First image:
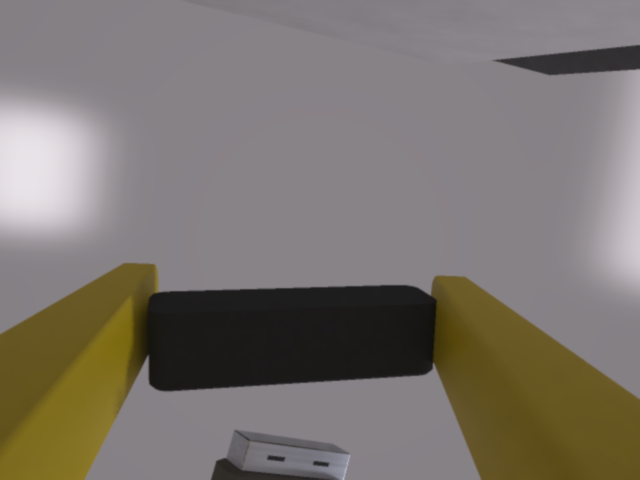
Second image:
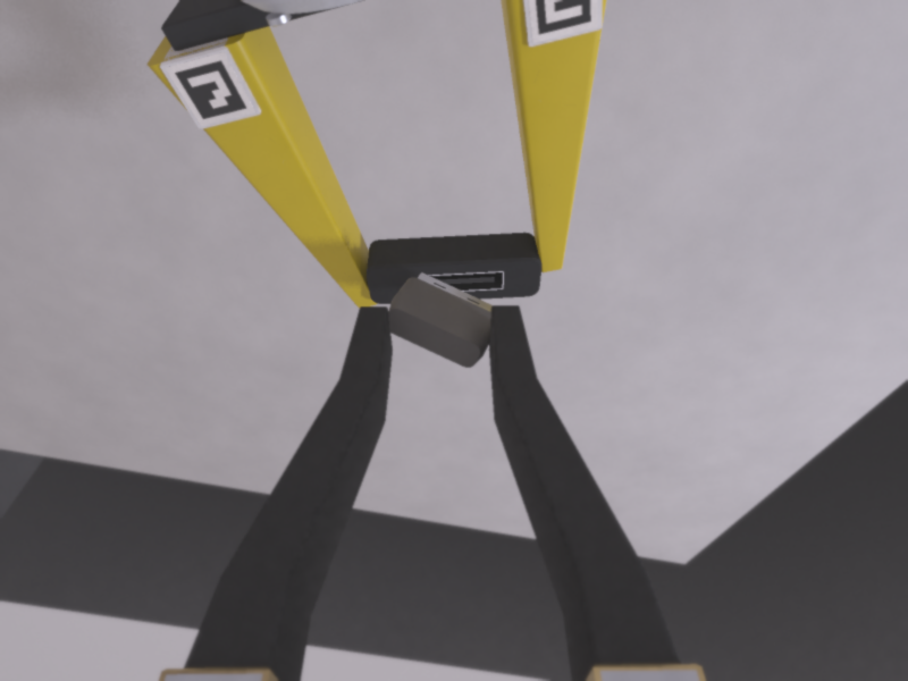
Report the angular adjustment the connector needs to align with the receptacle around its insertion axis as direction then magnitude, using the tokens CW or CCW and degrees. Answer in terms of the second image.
CCW 20

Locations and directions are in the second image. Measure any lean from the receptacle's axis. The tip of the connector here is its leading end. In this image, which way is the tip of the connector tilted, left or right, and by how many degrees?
Right, 17 degrees

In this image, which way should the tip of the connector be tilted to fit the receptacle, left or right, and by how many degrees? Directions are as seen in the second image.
Left, 17 degrees

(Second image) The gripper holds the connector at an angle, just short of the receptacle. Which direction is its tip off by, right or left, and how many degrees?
Right, 17 degrees

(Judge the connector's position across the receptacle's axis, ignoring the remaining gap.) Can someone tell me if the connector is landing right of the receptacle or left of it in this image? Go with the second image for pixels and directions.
It's landing left of it.

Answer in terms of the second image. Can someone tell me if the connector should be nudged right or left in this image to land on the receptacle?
It should be nudged right.

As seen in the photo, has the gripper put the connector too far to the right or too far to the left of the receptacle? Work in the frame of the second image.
It has put it too far to the left.

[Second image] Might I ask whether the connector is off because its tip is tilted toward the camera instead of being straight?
No

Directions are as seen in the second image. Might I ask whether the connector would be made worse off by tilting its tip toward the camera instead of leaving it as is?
No

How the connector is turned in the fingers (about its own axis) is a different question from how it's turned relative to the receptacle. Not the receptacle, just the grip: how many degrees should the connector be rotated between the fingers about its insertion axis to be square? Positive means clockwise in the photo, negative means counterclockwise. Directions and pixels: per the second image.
-20°

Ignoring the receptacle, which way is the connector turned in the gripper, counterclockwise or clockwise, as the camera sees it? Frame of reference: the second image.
It's turned clockwise in the gripper.

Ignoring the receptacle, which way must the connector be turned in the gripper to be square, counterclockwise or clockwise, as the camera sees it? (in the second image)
It must be turned counterclockwise in the gripper.

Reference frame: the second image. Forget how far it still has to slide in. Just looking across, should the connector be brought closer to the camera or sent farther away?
farther away

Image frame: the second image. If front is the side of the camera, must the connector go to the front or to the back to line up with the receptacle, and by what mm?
To the back, 5.2 mm.
